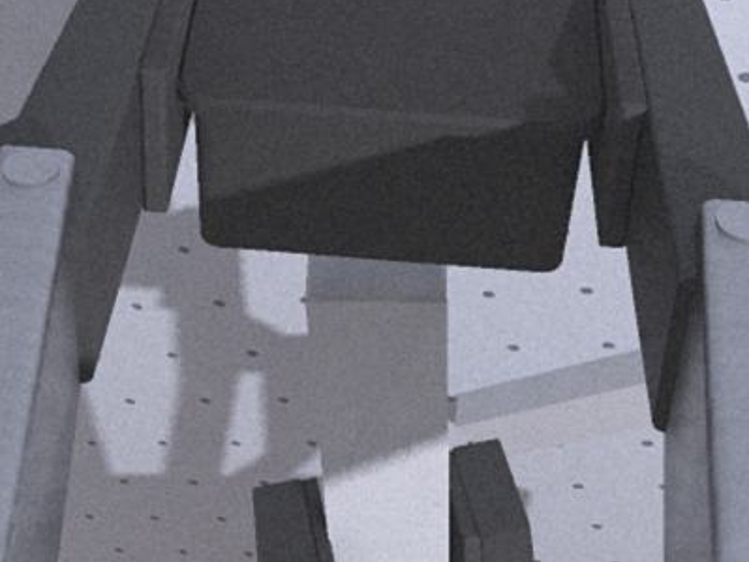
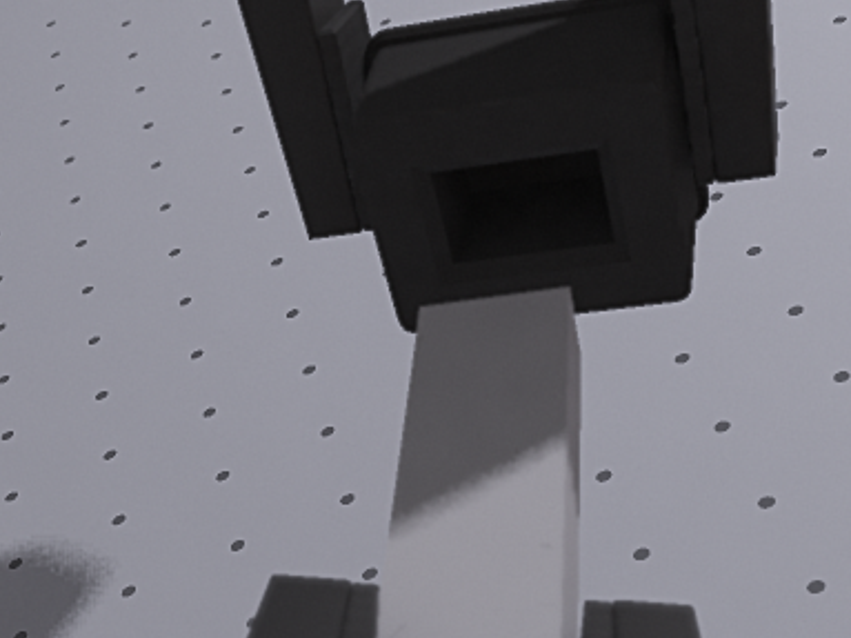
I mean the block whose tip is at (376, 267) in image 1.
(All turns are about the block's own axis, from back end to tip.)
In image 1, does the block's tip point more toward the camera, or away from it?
Toward
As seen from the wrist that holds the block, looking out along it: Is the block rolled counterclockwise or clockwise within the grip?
Counterclockwise
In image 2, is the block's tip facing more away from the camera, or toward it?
Away
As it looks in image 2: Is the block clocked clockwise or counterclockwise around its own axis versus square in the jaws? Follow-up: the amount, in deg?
Counterclockwise, 14°
